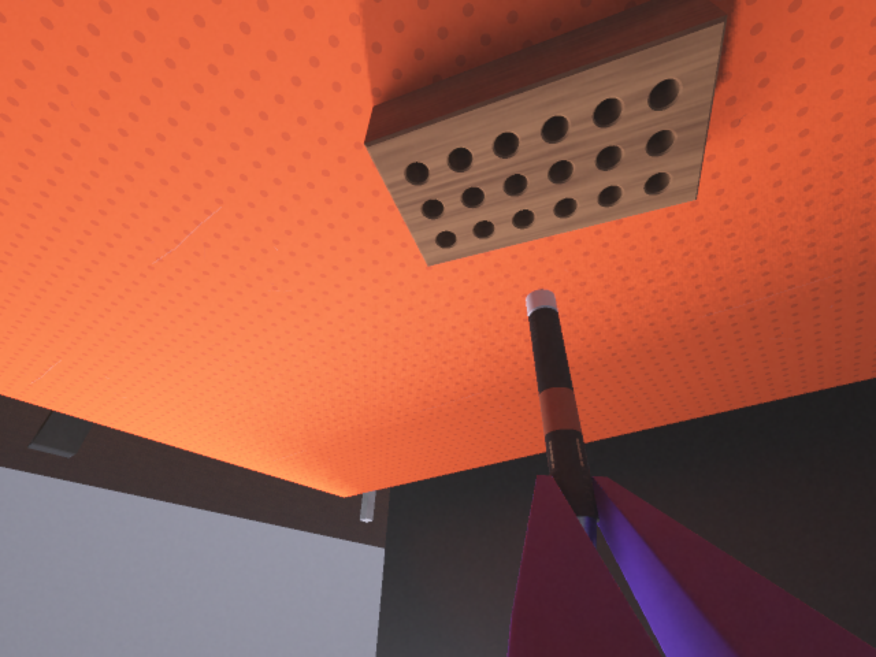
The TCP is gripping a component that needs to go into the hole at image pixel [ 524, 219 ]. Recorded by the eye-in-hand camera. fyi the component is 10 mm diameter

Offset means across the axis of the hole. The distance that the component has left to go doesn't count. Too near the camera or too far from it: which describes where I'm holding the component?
Too near the camera.
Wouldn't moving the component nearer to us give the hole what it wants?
No
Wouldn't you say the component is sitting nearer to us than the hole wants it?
Yes
